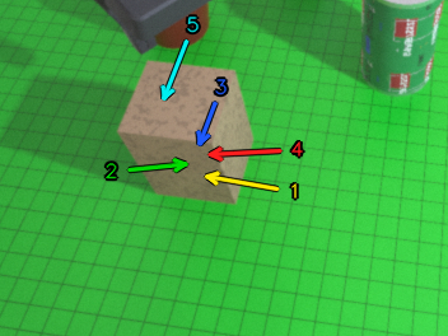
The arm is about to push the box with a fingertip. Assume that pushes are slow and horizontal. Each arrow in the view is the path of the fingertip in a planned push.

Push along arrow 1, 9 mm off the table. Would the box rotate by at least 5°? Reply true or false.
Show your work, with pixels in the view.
The push goes from [277, 188] to [207, 176].
In the view, it goes mostly left.
The center of mass is at [193, 135]. Projected to the push's height, it's at [204, 160].
The push's line passes below the center of mass.
Pushing left, below the center of mass, turns it clockwise.
Answer: true
